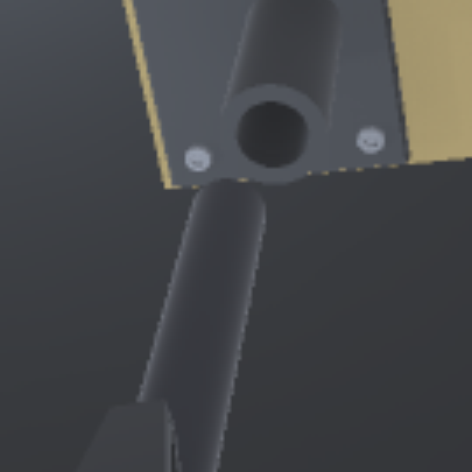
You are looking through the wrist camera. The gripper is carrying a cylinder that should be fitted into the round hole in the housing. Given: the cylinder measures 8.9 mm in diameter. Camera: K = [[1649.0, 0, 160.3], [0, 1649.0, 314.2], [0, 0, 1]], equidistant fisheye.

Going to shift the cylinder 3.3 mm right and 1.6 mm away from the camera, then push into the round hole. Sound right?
Yes. It's already straight, so go ahead.
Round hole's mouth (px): (272, 135)
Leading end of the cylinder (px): (228, 211)
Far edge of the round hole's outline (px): (265, 166)
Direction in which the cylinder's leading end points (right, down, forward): [0.15, -0.53, 0.84]
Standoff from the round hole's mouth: 26.0 mm
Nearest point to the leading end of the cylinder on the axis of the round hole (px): (253, 229)
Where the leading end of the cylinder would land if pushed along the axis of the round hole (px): (250, 119)
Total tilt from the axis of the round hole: 0°
